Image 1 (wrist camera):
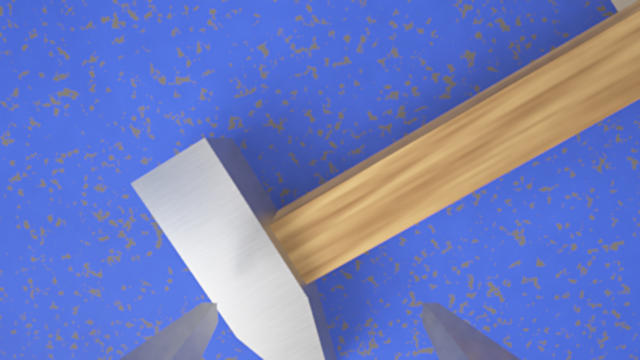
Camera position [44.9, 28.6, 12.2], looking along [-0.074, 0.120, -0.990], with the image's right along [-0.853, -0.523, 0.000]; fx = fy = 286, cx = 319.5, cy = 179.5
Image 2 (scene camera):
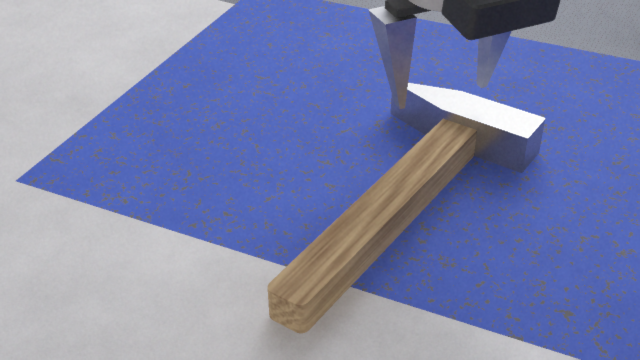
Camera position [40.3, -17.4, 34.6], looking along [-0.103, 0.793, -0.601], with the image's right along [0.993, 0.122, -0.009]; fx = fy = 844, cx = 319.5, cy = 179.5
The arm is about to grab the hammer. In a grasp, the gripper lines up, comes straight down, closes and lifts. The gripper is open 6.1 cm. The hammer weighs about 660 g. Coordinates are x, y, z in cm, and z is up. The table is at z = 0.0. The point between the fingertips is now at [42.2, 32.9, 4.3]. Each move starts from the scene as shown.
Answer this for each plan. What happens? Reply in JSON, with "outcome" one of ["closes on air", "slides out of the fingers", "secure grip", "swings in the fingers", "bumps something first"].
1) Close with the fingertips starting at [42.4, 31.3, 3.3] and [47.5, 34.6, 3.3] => {"outcome": "closes on air"}
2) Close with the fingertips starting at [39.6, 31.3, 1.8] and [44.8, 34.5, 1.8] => {"outcome": "bumps something first"}
